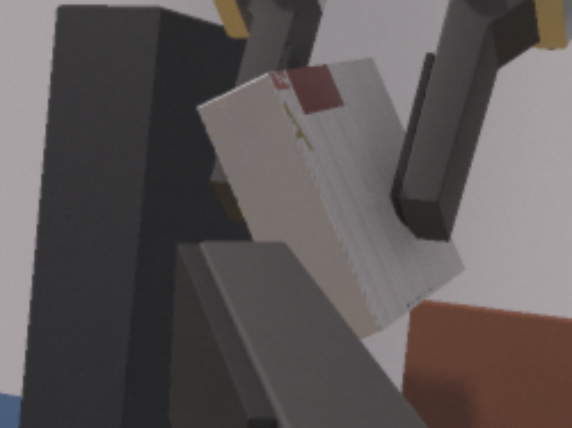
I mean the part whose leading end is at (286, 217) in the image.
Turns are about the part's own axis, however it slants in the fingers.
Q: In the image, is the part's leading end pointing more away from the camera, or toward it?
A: toward
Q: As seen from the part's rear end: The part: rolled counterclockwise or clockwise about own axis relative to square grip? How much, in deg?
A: clockwise, 28 degrees
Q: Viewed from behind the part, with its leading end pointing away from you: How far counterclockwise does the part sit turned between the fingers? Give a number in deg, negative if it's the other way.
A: -28
